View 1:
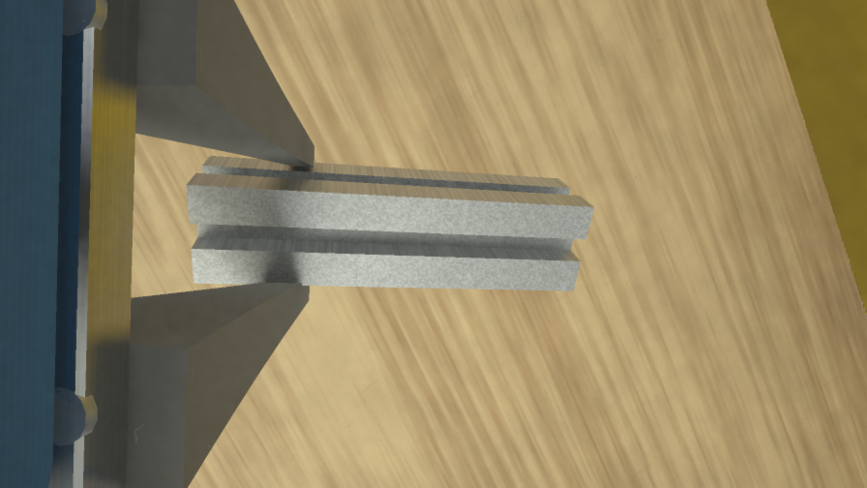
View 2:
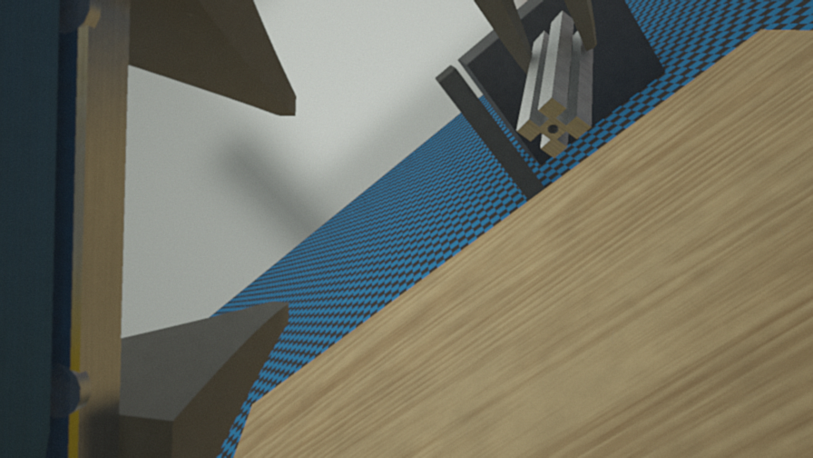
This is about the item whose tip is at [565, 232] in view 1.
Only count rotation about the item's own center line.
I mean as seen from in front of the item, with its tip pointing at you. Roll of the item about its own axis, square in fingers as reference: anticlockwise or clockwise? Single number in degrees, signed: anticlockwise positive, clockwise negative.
22
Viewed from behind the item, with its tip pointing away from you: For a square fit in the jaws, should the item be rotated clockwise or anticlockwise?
anticlockwise
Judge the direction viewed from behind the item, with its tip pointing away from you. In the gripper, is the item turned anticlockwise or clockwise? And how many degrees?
clockwise, 22°
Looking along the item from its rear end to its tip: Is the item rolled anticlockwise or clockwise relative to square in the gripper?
clockwise
